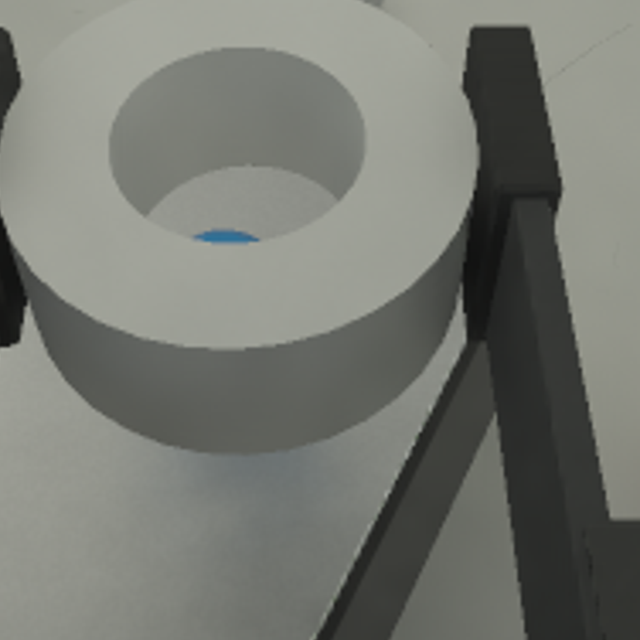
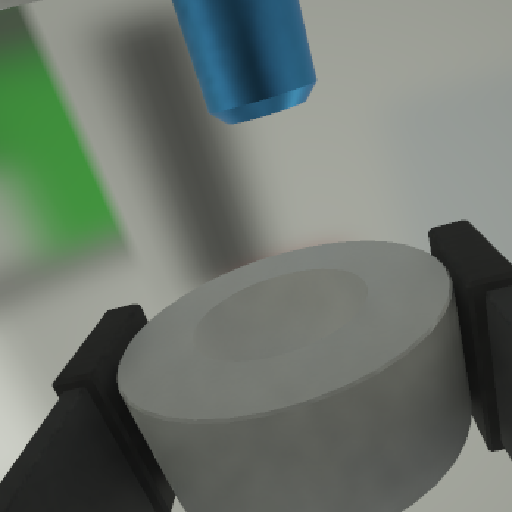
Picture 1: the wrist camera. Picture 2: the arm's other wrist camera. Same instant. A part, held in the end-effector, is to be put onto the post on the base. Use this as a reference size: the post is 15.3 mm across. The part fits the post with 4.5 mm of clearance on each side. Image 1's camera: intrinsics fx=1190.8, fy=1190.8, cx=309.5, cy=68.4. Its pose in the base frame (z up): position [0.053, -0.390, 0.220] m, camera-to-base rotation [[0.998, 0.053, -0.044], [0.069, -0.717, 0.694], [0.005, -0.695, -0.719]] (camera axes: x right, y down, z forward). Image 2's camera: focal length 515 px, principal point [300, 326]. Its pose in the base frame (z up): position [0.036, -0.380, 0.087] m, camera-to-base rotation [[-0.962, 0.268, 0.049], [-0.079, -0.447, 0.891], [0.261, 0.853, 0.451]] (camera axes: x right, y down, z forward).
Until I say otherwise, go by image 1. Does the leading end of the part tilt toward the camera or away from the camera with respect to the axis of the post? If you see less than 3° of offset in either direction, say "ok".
ok

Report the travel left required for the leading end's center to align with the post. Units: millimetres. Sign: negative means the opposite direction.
+3.2

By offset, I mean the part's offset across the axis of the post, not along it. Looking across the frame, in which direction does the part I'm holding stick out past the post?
To the right.

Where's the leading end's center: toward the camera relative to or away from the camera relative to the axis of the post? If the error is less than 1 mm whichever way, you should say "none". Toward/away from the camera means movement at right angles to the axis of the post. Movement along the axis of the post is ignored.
toward

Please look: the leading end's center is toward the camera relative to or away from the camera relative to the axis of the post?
toward

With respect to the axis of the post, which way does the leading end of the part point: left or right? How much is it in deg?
0.7° right
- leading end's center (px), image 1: [246, 254]
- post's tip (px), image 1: [220, 268]
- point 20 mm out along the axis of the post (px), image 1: [211, 169]
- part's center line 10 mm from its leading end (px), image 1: [242, 196]
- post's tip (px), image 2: [266, 112]
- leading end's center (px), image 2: [278, 309]
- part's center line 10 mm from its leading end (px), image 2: [299, 369]
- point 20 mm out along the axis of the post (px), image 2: [304, 246]
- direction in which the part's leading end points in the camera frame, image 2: [-0.27, -0.85, -0.45]
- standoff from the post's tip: 23.0 mm
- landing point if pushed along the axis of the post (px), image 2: [222, 135]
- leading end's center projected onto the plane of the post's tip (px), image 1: [253, 366]
